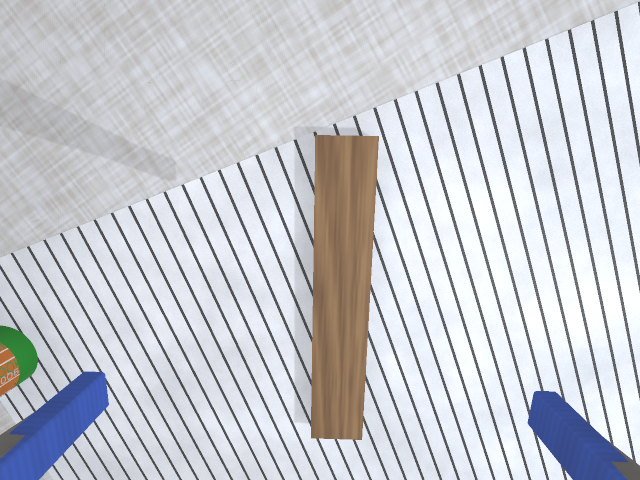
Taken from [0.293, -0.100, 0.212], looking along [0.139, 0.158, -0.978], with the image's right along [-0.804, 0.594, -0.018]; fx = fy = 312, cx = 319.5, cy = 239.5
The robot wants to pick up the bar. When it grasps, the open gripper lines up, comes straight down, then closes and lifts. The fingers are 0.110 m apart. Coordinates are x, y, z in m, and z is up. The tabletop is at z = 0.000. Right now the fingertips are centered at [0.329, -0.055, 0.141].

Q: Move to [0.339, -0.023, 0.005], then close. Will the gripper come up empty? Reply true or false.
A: false

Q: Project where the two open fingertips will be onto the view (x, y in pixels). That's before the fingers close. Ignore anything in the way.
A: [261, 299] and [416, 305]

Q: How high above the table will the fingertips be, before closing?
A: 0.005 m

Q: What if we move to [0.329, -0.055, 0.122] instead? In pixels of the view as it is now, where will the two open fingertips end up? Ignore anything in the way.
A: [148, 348] and [491, 363]

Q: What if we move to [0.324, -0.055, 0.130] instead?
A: [145, 354] and [520, 370]

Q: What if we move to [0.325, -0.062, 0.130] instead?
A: [127, 339] and [504, 355]
